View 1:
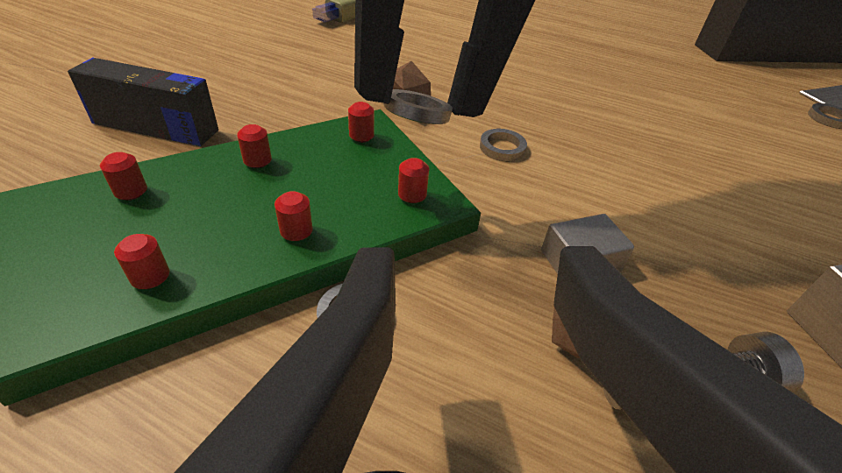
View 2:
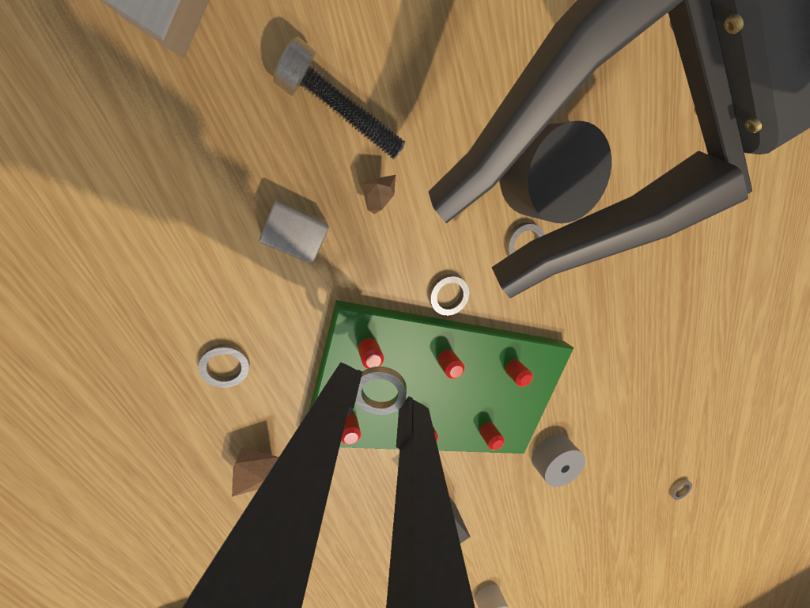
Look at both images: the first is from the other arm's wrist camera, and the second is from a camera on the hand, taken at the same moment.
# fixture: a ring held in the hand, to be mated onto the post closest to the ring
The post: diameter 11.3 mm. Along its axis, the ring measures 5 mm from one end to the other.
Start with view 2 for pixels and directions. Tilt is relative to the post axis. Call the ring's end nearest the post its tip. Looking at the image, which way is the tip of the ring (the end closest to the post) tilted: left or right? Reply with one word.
right
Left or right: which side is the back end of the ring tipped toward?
Left
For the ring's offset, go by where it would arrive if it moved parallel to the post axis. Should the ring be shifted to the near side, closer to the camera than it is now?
Yes
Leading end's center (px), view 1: (416, 112)
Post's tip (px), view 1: (414, 163)
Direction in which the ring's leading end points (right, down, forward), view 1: [-0.23, 0.86, 0.46]
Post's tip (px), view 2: (373, 361)
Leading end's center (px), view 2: (380, 387)
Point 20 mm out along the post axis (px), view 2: (382, 384)
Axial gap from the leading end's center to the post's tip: 20 mm
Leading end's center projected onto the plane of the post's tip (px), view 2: (372, 364)
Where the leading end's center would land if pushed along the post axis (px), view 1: (413, 161)
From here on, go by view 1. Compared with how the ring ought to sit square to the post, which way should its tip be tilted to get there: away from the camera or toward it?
Away from the camera
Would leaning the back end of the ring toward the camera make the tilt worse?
No
